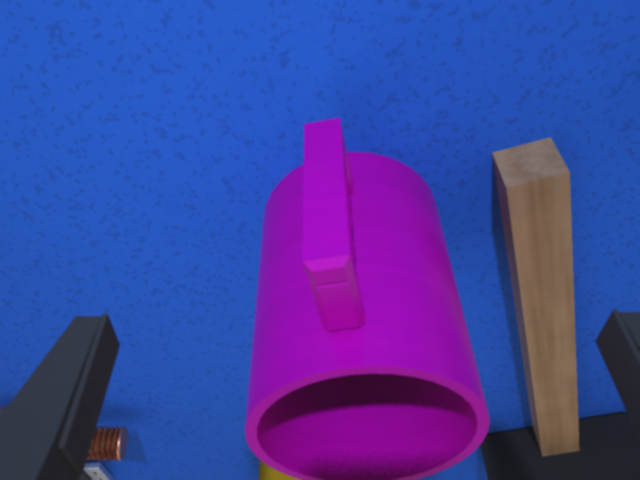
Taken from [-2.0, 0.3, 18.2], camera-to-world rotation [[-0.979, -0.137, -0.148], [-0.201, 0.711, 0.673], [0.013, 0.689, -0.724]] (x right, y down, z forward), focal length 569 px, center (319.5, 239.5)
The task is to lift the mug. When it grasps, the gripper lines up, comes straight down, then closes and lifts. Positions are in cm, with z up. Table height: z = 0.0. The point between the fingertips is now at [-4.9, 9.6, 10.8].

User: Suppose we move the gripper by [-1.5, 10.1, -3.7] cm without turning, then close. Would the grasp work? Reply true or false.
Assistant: false

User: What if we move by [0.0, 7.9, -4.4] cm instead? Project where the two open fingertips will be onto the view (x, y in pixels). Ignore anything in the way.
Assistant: [153, 363] and [440, 361]

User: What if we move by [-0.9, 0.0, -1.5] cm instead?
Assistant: [169, 282] and [613, 279]

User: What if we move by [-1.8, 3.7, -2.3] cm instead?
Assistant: [204, 350] and [561, 347]

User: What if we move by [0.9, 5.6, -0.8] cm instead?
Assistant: [96, 421] and [459, 417]
